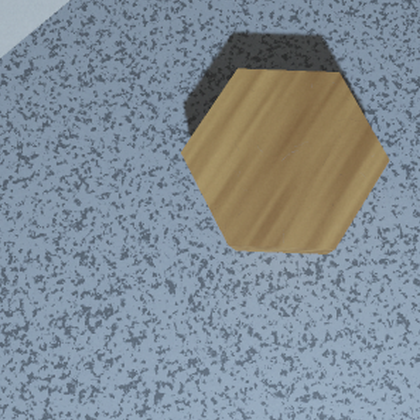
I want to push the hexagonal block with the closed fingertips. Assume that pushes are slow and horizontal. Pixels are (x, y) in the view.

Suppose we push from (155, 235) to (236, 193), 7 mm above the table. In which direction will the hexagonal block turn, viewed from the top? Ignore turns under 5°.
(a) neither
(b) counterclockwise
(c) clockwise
a
